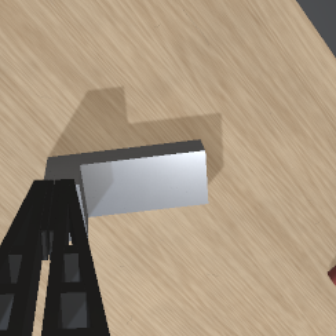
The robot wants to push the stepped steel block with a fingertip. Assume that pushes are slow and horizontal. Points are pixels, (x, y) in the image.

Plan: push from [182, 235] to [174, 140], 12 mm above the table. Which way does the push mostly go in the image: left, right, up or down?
up

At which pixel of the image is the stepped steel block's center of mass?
[113, 185]

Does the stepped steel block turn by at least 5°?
Yes
